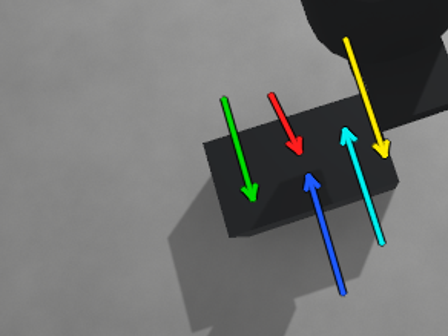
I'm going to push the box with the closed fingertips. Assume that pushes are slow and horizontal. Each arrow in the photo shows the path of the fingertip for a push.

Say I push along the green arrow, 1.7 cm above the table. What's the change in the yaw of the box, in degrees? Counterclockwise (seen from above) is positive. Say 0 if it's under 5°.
42
